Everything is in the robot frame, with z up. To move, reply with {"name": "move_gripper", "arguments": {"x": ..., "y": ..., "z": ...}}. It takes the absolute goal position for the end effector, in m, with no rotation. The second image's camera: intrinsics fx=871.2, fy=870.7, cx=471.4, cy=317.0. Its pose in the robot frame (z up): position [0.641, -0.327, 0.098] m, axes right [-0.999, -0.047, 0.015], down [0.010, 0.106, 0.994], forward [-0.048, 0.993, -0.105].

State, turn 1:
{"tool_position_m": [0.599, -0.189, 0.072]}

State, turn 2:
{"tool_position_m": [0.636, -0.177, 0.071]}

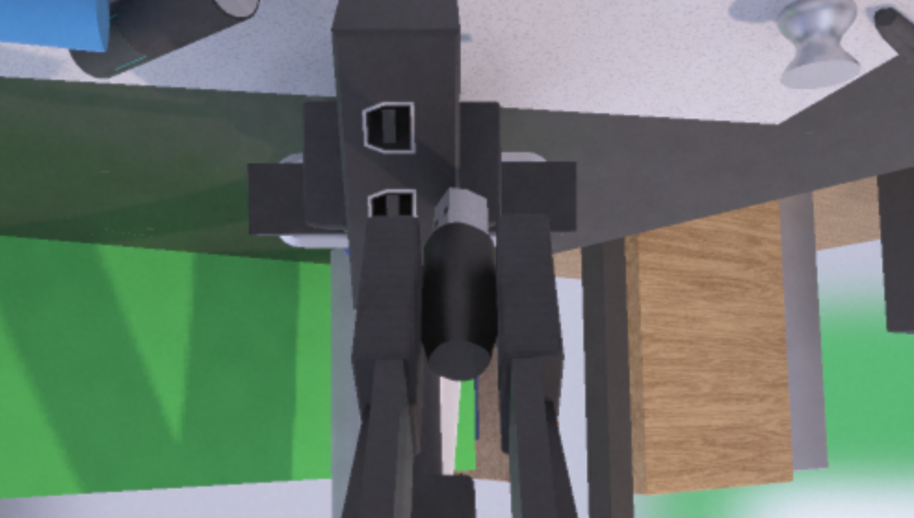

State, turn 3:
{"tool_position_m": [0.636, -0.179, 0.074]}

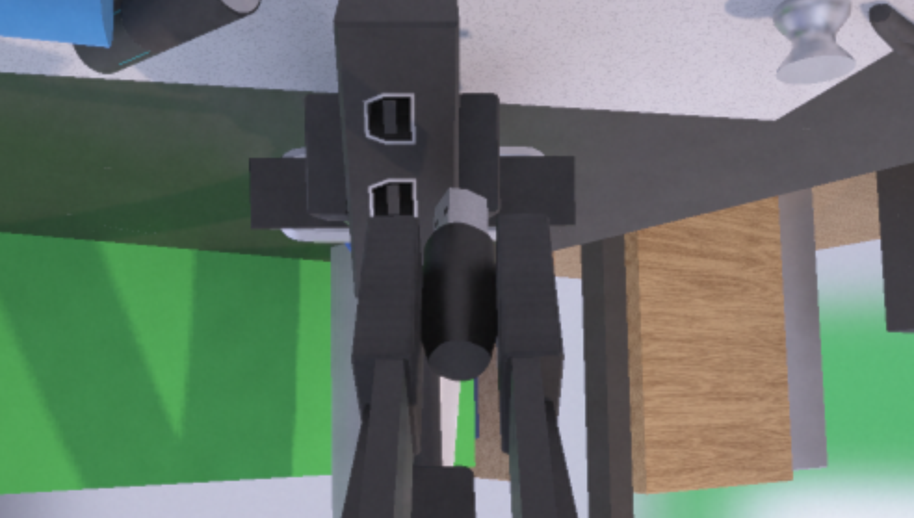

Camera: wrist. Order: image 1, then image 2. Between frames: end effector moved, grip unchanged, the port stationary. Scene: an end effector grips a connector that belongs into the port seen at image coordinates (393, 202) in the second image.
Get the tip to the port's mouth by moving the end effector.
{"name": "move_gripper", "arguments": {"x": 0.648, "y": -0.173, "z": 0.072}}
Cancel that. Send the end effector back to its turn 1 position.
{"name": "move_gripper", "arguments": {"x": 0.599, "y": -0.189, "z": 0.072}}
